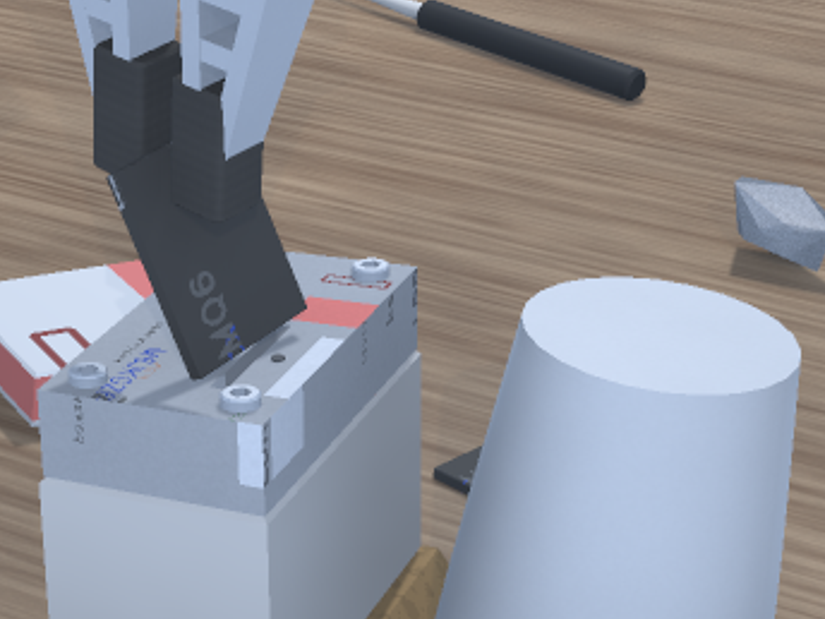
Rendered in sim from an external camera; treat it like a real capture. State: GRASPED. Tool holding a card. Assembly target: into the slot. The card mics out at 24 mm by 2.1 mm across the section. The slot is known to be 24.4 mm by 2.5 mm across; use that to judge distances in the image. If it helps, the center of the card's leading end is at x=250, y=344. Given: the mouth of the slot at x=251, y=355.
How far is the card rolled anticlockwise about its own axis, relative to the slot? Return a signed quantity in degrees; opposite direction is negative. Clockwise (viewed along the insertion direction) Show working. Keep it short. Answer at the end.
Across its leading end, its midline runs from x=196, y=380 to x=303, y=309
Matched to the slot, that would run from x=217, y=376 to x=282, y=313
So it's rolled about 18° clockwise
So: -18
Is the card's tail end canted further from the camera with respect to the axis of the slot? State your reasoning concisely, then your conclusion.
If it were straight, the card would be seen about 67° from end-on
It's seen about 76° from end-on
Its tail end leans 76 - 67 = 9° further from the camera, so its leading end points nearer to the camera
So: Yes
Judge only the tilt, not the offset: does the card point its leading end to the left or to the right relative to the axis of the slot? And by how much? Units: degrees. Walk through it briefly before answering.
Leading end at x=250, y=344
30 mm back along its center line: x=172, y=155
If it were straight, that would be at x=244, y=147
The difference has a component of 73.1 px to the left
At about 7.18 px/mm, that's 73.1 / 7.18 = 10.2 mm
Its tail end leans asin(10.2 / 30) = 20° that way, so its leading end points to the right
So: Right, 20 degrees
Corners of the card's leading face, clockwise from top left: x=191, y=380, x=298, y=309, x=308, y=308, x=201, y=379
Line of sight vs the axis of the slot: 66 degrees
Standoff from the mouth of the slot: 1.9 mm
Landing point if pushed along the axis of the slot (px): x=251, y=355
